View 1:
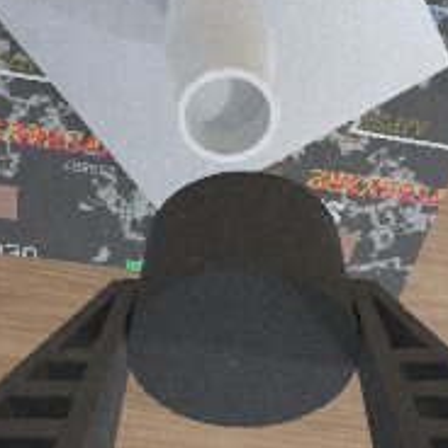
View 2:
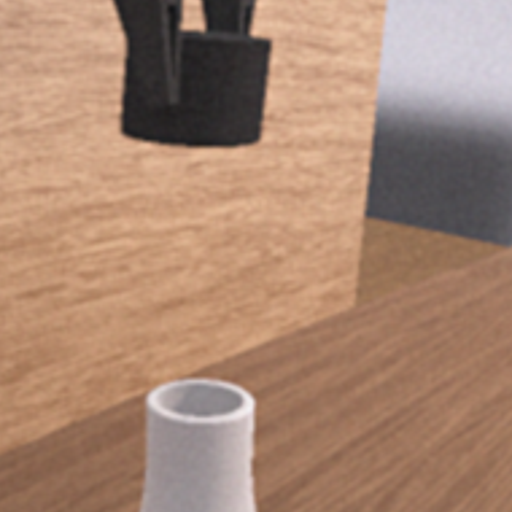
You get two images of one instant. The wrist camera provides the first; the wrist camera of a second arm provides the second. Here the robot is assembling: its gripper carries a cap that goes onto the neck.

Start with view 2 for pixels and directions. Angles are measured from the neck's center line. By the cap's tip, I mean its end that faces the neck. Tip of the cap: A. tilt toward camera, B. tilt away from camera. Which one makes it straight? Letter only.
A

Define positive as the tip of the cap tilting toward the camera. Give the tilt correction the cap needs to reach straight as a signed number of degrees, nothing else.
5

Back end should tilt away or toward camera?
away

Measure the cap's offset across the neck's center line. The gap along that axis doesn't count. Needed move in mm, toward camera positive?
2 mm

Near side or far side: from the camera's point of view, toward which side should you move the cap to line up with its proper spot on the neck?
Near side

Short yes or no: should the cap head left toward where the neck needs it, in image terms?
No
